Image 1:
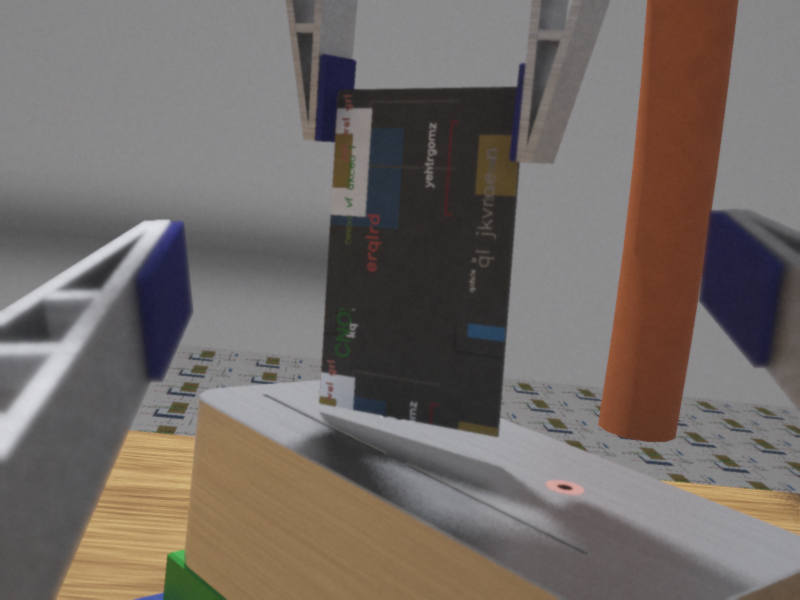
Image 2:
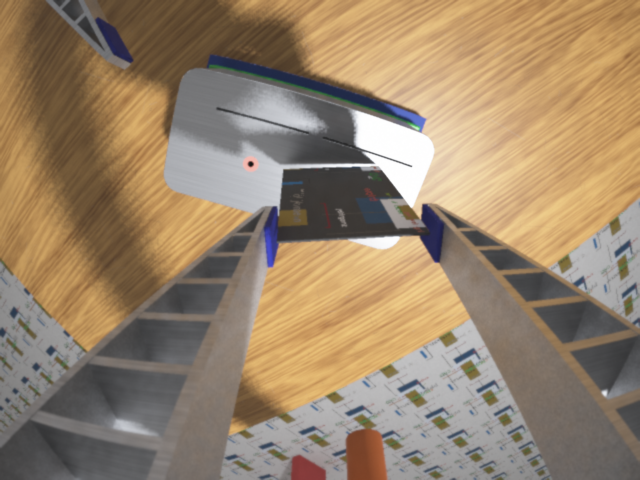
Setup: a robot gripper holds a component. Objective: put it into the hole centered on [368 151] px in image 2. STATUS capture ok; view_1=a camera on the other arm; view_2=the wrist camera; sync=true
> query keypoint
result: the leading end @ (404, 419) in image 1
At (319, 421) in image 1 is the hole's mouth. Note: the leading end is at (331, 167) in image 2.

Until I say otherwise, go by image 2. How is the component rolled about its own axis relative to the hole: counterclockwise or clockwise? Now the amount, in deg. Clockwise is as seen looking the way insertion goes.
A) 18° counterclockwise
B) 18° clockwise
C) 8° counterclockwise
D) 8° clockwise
A
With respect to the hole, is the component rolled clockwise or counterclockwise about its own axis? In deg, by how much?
Counterclockwise, 18°
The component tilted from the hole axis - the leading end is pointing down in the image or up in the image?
Up
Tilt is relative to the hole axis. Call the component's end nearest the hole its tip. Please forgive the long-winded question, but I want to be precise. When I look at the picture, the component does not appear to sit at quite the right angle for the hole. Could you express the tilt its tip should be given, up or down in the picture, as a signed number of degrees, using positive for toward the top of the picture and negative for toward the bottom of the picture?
-2°
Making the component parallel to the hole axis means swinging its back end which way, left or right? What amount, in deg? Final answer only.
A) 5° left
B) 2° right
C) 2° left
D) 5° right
A
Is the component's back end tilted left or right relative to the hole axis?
Right
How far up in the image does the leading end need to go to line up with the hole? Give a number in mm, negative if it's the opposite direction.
8.1
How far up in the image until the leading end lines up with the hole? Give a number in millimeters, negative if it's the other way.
8.1
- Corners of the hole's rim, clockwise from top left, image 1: (264, 395), (268, 394), (384, 451), (380, 452)
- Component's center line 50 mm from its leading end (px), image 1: (417, 229)
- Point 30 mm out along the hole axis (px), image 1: (332, 311)
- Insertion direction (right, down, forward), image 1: [-0.12, 0.98, 0.15]
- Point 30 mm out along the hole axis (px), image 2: (375, 164)
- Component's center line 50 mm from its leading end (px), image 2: (342, 199)
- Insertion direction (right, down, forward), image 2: [-0.01, -0.43, 0.90]
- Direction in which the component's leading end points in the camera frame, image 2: [-0.10, -0.45, 0.89]
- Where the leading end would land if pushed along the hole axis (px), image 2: (331, 165)
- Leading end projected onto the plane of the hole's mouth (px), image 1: (401, 435)
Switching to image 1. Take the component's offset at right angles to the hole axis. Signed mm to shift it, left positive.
22.1 mm
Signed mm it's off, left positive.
-22.1 mm
